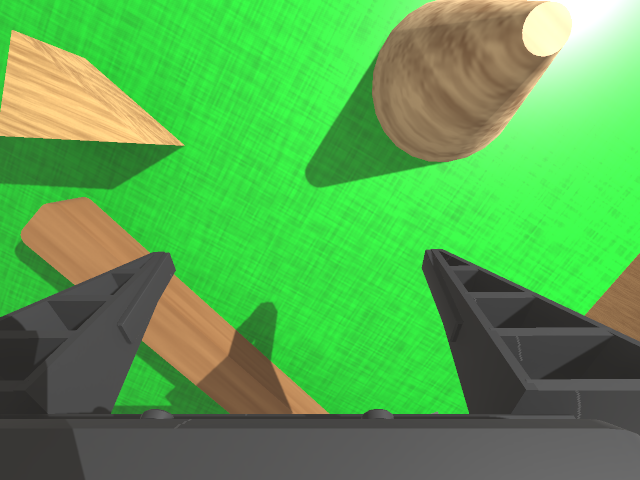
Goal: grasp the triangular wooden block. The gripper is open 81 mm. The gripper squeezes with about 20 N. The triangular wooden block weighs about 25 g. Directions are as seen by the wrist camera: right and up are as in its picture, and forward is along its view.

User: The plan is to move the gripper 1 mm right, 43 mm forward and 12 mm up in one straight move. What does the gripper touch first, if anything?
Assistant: Nothing

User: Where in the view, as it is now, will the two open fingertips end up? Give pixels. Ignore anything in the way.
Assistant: (217, 229) and (394, 227)

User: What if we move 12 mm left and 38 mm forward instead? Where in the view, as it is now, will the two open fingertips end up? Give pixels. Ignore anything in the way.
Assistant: (186, 255) and (368, 253)

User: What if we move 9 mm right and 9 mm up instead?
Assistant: (200, 231) and (450, 228)

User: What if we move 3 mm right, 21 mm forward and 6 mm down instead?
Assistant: (204, 271) and (412, 269)

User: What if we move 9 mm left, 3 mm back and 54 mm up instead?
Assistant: (140, 90) and (397, 85)
